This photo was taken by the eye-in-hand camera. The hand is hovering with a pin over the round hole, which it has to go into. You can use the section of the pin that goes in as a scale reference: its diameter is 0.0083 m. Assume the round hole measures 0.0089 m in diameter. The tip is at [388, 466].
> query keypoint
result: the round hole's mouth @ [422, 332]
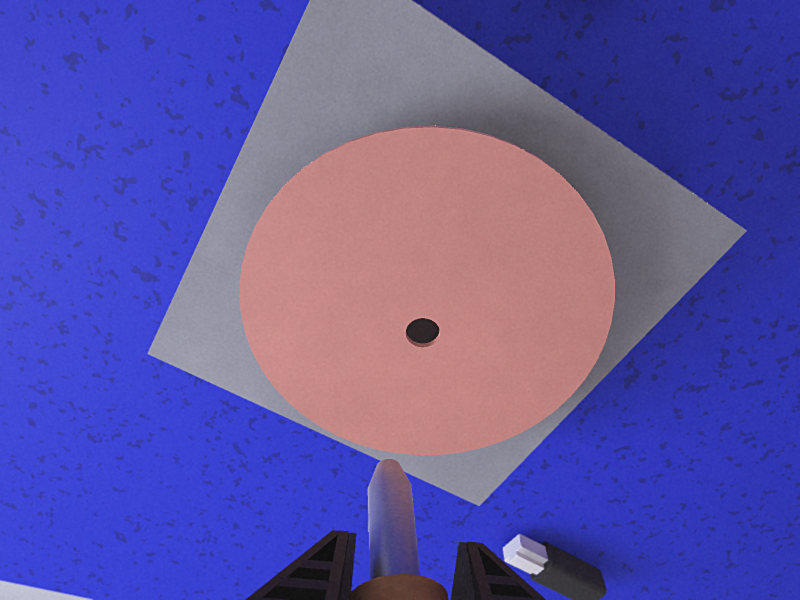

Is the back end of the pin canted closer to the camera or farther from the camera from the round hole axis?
farther
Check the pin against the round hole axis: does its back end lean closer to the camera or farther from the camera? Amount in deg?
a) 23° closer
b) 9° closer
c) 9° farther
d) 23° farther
c
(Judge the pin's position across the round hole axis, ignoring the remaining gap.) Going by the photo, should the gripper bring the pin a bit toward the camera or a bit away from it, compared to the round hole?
A bit toward the camera, 4.3 mm.
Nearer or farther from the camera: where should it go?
nearer
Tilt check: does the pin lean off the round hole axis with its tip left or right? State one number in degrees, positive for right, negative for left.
-6
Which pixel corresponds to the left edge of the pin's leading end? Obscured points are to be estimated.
[376, 466]
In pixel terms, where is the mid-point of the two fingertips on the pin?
[403, 576]
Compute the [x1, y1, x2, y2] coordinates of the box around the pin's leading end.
[376, 459, 399, 473]
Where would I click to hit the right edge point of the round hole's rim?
[440, 333]
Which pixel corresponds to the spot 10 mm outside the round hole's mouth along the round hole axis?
[423, 355]
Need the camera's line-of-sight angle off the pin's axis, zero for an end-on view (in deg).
55
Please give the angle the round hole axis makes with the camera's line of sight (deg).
32
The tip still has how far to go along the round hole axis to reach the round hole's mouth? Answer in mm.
42.0 mm
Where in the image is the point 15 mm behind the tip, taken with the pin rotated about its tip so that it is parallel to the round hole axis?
[384, 531]
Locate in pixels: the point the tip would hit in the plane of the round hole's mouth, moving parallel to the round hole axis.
[396, 346]
